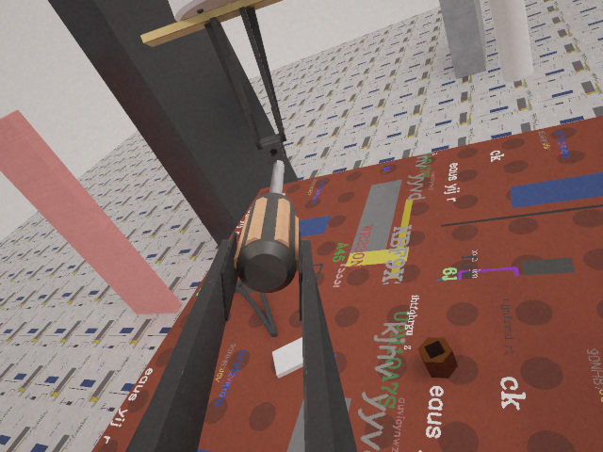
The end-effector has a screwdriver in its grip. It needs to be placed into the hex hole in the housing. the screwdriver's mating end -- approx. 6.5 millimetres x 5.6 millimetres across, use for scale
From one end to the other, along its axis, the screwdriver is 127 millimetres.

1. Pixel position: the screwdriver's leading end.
(279, 164)
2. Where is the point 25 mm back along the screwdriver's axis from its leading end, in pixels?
(277, 177)
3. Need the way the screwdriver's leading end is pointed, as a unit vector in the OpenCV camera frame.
[-0.01, -0.43, 0.90]
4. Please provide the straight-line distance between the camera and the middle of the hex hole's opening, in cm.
32.2 cm
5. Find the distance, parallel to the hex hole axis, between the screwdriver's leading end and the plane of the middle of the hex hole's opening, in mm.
Unclear from nearly end-on: roughly 62 to 95 mm. A side view would help.
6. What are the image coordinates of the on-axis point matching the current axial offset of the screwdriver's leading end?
(274, 179)
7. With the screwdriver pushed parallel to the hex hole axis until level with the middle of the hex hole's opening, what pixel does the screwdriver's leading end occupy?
(277, 141)
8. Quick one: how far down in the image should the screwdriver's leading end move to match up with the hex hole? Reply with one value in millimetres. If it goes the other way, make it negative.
+9.1
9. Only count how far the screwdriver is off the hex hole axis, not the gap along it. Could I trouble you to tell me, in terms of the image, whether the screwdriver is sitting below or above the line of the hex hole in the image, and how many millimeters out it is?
Above, 9.1 mm
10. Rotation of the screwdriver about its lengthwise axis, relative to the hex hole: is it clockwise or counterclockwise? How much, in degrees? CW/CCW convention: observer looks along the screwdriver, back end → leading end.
Can't tell exactly from this view: probably between 5.0 deg clockwise and 23.0 deg counterclockwise. I'd look again from closer, or from another side.
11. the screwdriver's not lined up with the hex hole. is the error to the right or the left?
to the right
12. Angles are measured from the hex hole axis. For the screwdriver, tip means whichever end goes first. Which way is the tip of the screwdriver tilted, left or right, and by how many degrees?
Right, 2.9 degrees
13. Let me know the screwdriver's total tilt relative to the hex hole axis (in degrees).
3.1
